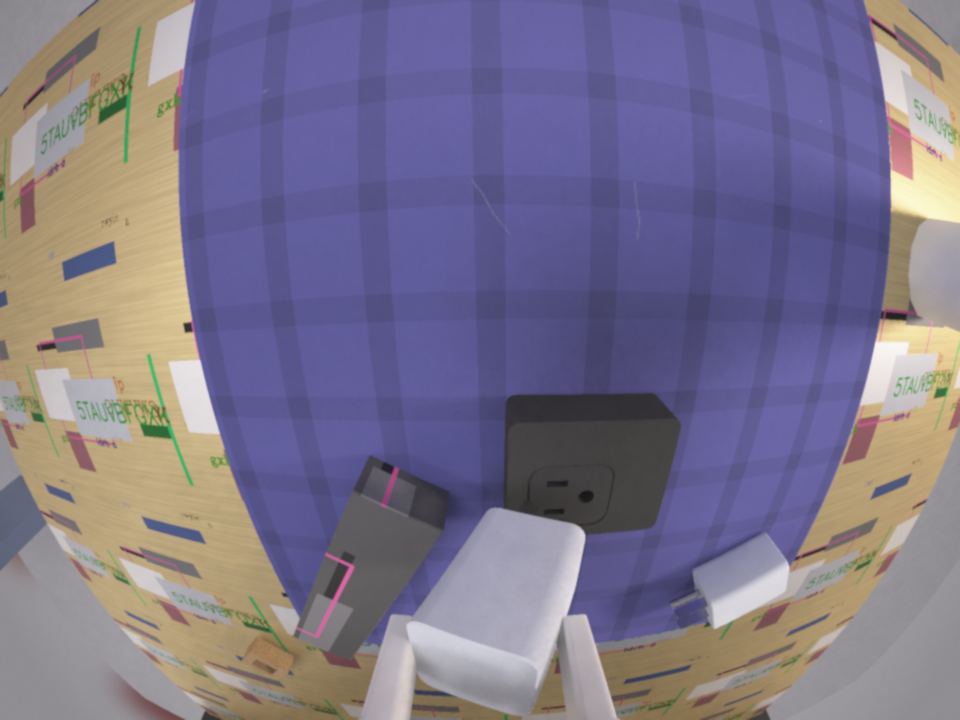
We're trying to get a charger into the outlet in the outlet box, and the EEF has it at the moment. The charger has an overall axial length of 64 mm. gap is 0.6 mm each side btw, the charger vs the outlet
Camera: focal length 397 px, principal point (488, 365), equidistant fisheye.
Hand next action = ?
Tilt the charger's rear end 20° to the right and 9° away from the viewer, pivoting on its tip. Shift the charger 9.9 mm to the right and 2.0 mm toward the viewer. Then push it straight in.

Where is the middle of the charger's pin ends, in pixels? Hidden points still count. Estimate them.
(546, 520)

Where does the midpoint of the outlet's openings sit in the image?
(570, 497)

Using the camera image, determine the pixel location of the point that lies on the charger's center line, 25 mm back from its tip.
(524, 569)

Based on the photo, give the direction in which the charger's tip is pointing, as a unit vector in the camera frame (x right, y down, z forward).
[0.37, -0.27, 0.89]

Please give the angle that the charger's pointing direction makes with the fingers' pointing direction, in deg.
22

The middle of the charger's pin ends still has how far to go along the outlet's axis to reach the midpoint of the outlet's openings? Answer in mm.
6.7 mm

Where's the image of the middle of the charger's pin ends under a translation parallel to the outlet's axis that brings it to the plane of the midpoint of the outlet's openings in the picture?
(543, 508)
